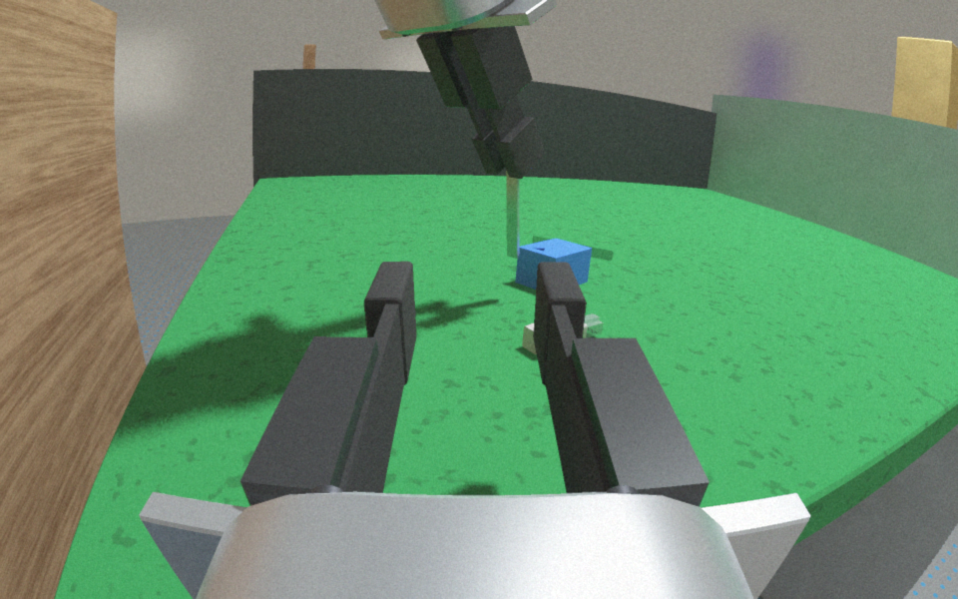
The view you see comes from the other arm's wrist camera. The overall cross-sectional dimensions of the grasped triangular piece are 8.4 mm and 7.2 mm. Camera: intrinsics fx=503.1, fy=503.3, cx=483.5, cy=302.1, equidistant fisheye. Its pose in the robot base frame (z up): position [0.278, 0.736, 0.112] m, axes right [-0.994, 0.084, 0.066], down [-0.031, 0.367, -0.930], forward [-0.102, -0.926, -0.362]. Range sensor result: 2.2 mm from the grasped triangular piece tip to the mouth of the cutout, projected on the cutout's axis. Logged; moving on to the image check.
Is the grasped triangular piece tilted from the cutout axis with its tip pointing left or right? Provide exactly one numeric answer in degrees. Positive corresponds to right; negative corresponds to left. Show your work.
Tip at [514, 256]
30 mm back along its center line: [514, 209]
If it were straight, that would be at [518, 208]
The difference has a component of 3.8 px left
At about 1.67 px/mm, that's 3.8 / 1.67 = 2.3 mm
Its rear end leans asin(2.3 / 30) = 4° that way, so its tip points right
=> 4

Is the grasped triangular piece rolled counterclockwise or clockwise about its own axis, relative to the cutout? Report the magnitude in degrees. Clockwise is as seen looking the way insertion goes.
Can't tell exactly from this view: probably between 25° clockwise and 10° counterclockwise. A closer look or another angle would help.

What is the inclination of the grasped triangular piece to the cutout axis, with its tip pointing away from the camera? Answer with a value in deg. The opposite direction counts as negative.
6

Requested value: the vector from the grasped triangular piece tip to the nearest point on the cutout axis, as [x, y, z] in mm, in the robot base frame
[-22.3, -28.3, 0.0]

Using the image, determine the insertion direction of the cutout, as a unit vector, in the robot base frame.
[0.00, 0.00, -1.00]

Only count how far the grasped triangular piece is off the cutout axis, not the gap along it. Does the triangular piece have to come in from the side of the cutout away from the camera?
No

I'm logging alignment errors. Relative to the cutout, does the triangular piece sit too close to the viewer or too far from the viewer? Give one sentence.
It sits too close to the viewer.

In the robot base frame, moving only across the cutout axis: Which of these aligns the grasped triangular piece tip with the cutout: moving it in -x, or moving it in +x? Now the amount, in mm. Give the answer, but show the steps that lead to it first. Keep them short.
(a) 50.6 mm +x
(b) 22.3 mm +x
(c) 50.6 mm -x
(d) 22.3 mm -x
Move right ≈ 16.5 mm, along [-0.98, 0.19, 0.00]
Move away from the camera ≈ 32.1 mm, along [-0.19, -0.98, 0.00]
x: 16.5 × -0.98 + 32.1 × -0.19 = -22.3 mm
=> d

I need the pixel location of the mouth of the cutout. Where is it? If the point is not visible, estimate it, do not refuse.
[540, 249]

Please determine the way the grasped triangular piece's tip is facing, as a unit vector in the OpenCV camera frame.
[0.02, 0.89, 0.46]

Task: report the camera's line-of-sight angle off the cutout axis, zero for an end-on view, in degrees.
75°

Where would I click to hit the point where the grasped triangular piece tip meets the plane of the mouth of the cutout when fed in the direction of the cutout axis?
[514, 259]
